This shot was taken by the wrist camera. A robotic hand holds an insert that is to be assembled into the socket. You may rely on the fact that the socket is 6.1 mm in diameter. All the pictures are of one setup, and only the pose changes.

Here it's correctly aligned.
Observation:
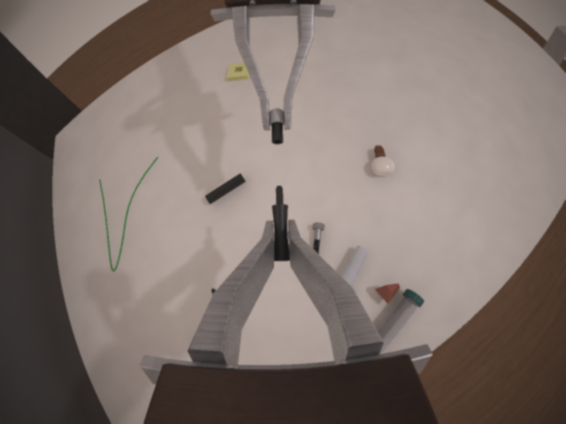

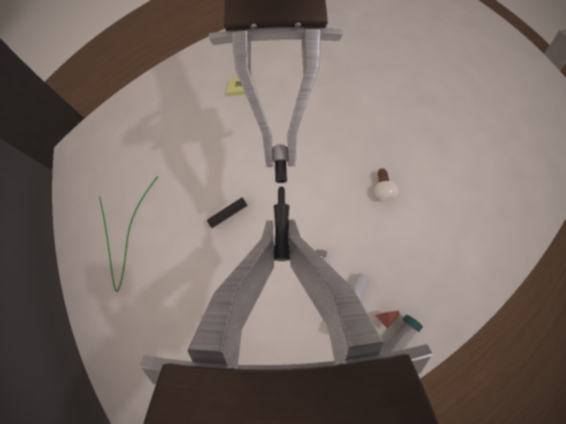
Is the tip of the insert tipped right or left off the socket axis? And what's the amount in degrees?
right, 2 degrees

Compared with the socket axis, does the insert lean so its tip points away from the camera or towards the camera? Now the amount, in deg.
away, 6 degrees

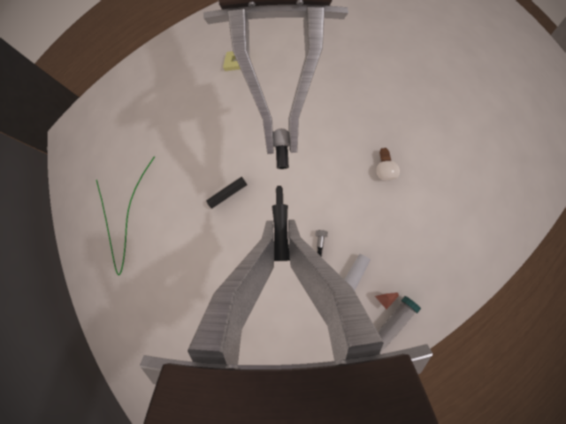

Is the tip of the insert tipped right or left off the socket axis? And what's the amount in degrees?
0 degrees

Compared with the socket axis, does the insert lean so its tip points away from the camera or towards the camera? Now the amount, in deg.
away, 7 degrees

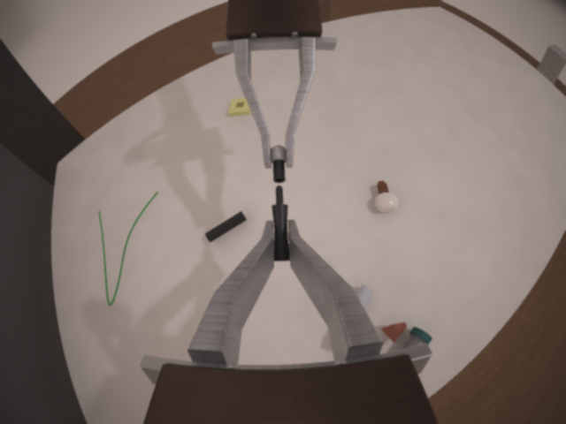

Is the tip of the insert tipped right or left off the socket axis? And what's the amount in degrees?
0 degrees

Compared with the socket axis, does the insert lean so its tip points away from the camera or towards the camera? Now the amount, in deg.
towards, 7 degrees

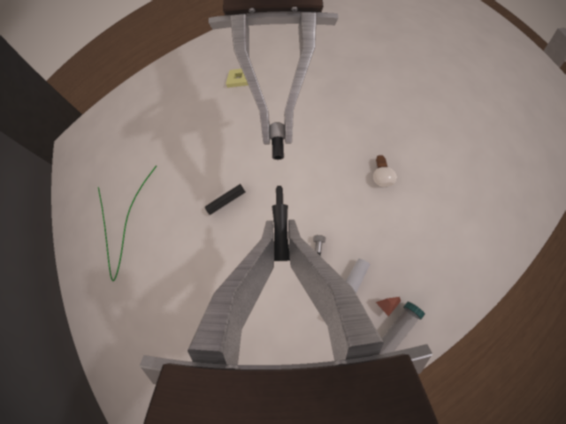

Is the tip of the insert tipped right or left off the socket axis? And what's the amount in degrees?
0 degrees

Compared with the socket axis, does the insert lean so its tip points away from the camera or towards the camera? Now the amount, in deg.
0 degrees
